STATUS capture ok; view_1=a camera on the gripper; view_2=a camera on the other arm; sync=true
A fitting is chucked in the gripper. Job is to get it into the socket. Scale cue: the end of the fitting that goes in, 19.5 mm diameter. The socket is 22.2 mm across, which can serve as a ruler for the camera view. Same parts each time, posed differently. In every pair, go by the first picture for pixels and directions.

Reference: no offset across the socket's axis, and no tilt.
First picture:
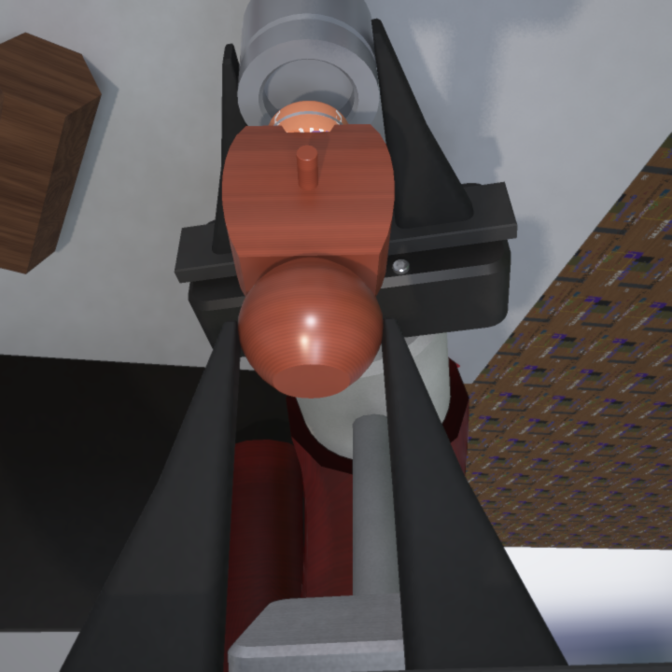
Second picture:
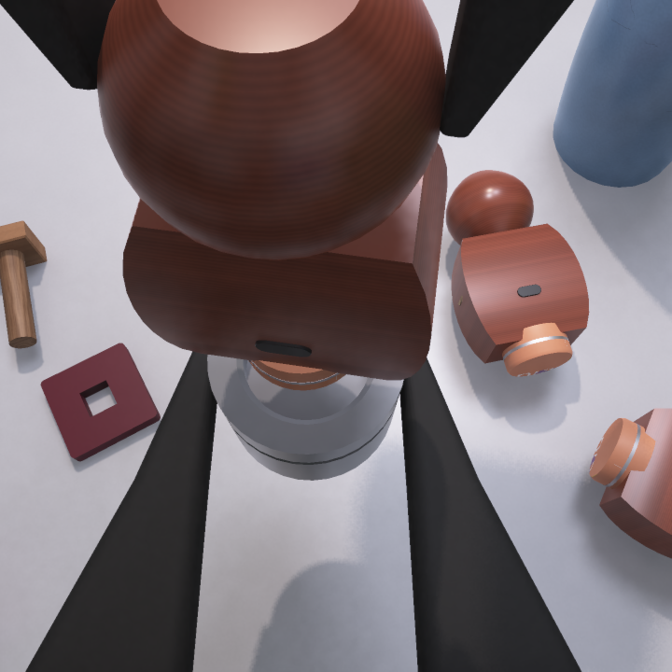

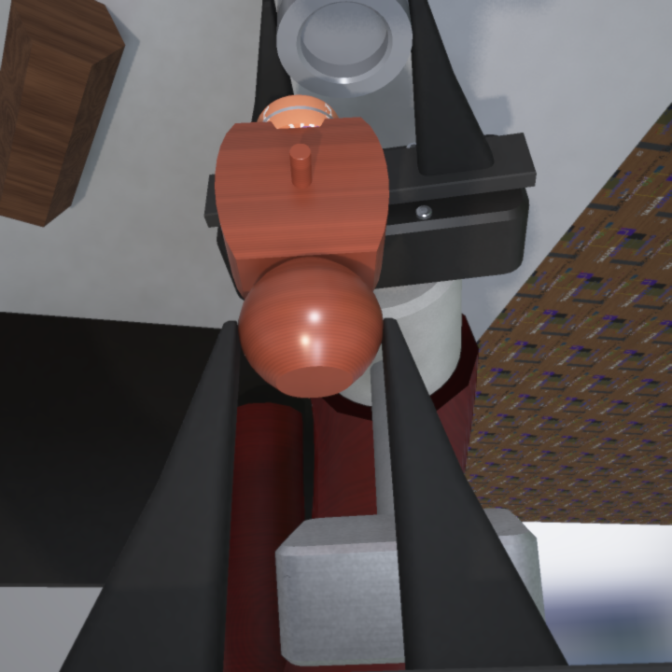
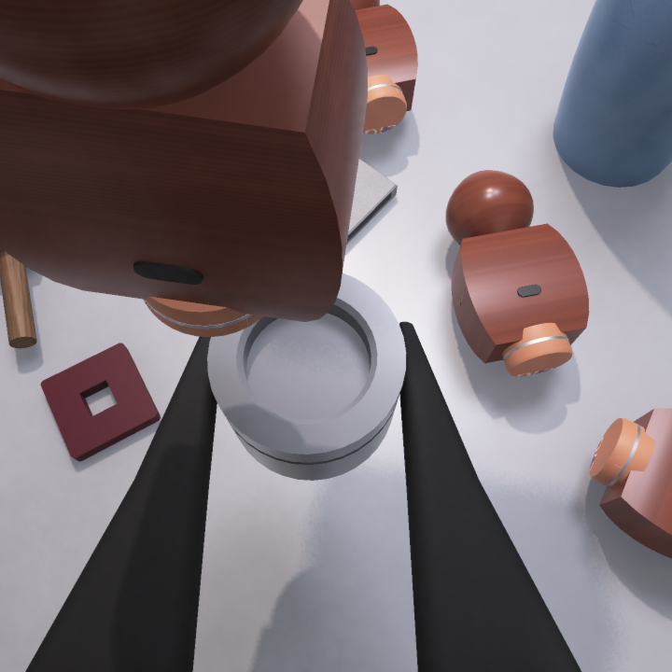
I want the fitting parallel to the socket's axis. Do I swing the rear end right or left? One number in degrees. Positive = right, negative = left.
-3
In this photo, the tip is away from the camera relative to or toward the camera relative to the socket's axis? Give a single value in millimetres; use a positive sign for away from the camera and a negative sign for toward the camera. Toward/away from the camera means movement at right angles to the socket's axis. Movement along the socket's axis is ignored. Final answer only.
0

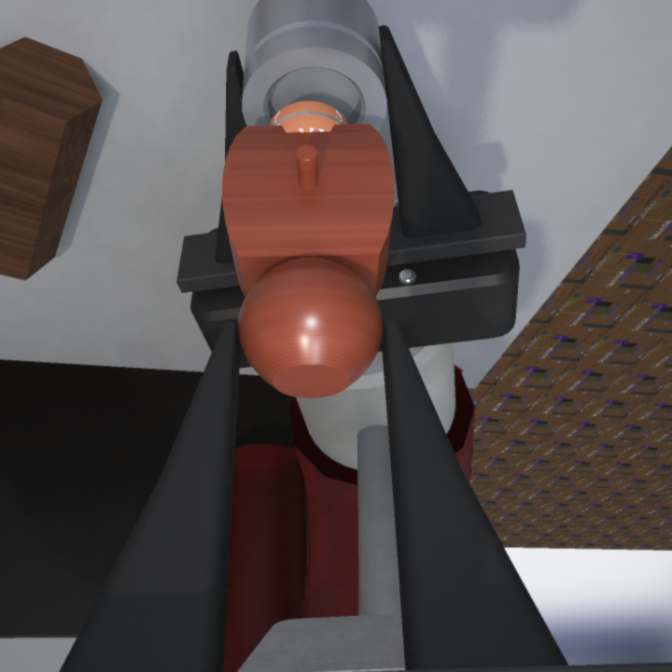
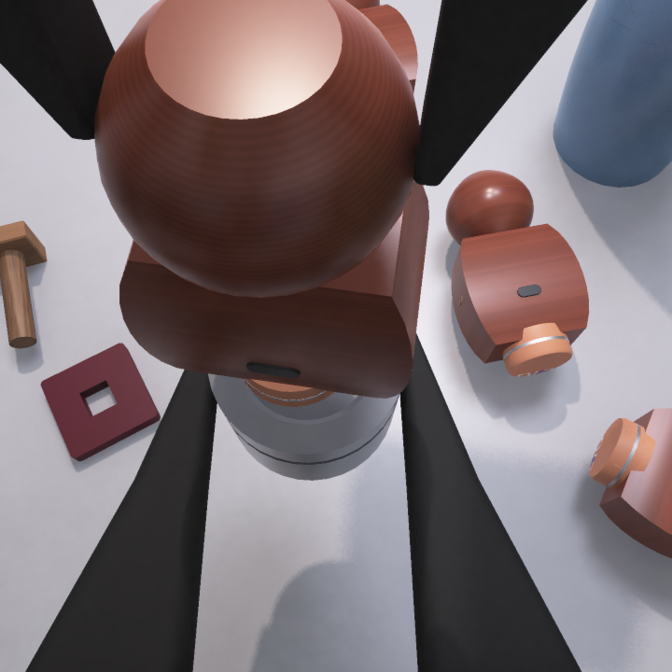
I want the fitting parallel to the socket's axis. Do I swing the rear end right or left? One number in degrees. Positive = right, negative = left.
0
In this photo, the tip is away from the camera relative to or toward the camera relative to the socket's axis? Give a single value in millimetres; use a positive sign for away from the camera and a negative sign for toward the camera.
1

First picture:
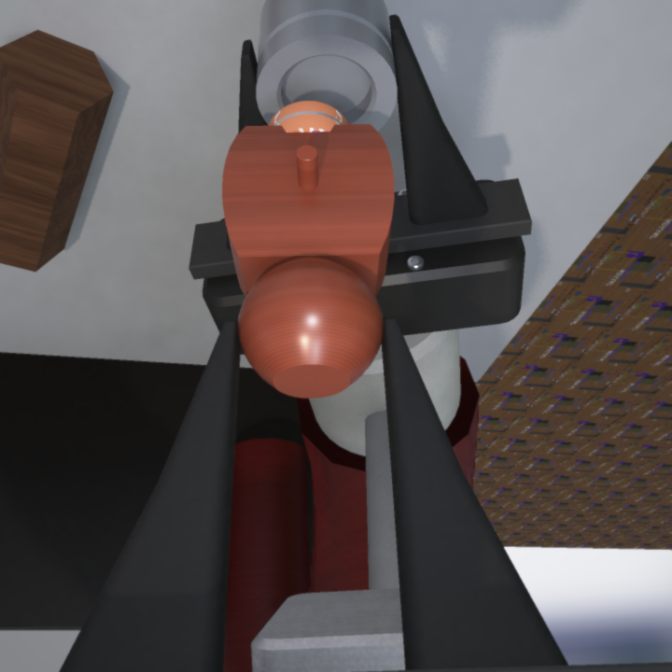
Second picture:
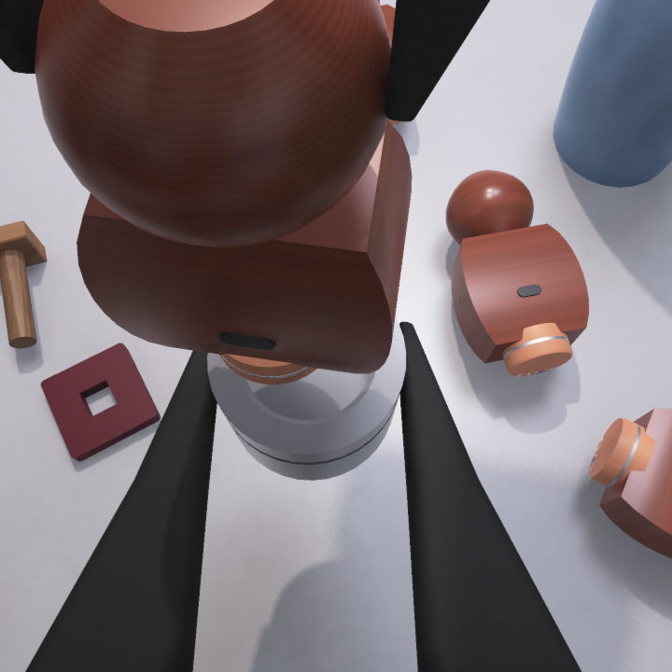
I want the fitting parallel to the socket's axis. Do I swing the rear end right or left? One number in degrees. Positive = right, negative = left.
0
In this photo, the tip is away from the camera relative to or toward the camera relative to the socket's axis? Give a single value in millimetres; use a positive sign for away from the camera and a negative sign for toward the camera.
0

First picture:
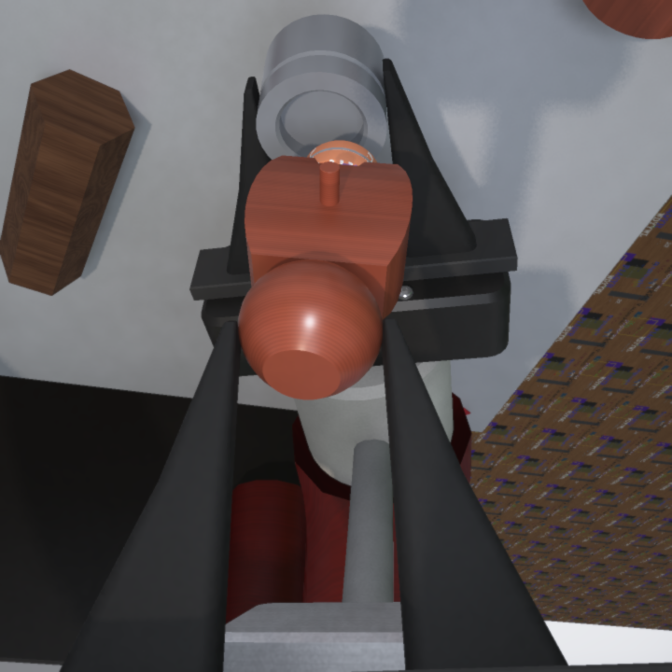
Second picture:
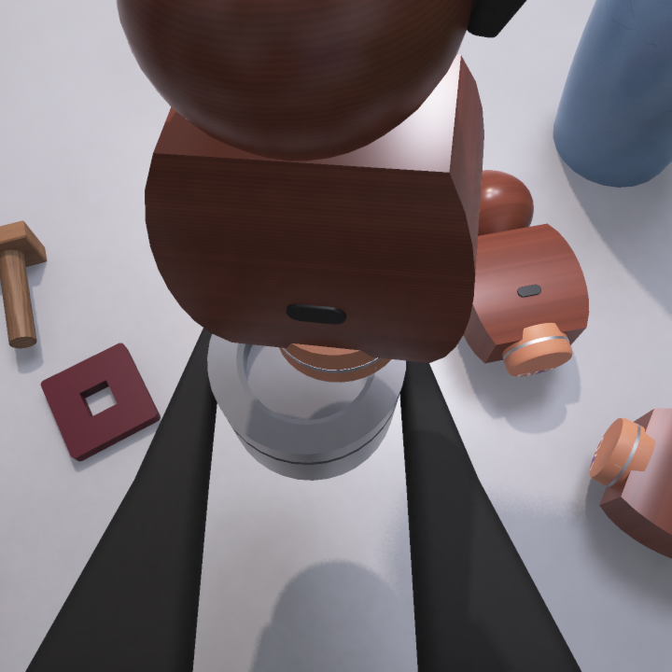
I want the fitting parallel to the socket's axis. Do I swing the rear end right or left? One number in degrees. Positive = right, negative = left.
6
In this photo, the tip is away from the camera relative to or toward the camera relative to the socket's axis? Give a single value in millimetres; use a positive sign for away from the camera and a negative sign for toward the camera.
0

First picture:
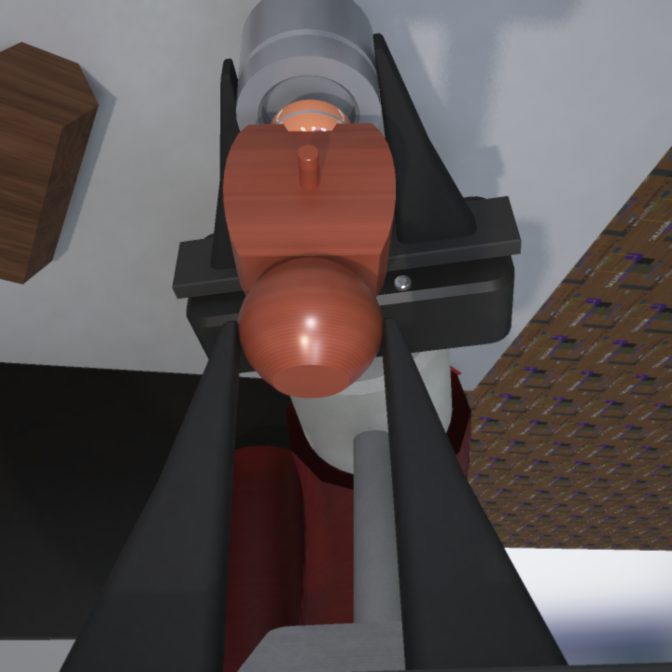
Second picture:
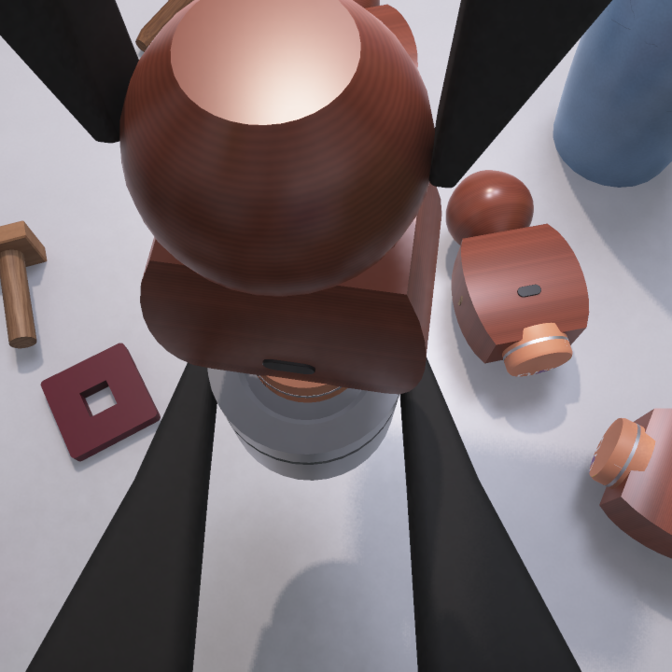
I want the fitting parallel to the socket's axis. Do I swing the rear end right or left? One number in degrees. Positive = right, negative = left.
1
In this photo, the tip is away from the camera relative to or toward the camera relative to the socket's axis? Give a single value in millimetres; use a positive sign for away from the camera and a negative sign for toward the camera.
0
